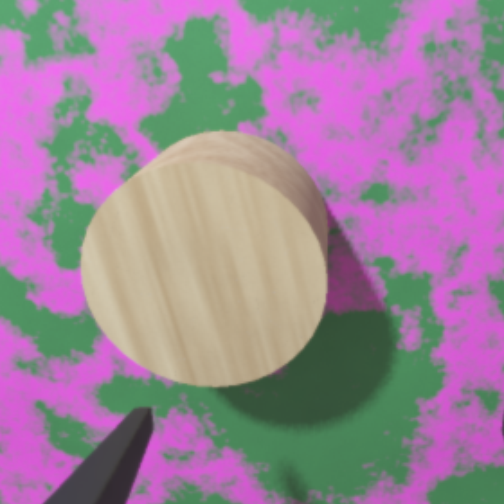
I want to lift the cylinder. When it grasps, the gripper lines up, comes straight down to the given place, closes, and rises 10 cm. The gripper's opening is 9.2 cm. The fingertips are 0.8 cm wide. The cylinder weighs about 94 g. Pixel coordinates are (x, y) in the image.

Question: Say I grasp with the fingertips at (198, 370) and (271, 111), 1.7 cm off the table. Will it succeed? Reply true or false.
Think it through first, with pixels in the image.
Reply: Way in: clear.
The fingers overlap it by 2.8 cm from their tips.
Width at the pads: 6.6 cm
Once gripped, the pads press on it head-on.
Weight: about 94 g
Center of mass: (218, 253), 0.4 cm horizontally from the middle of where it's gripped
The pads can hold that.
Answer: true
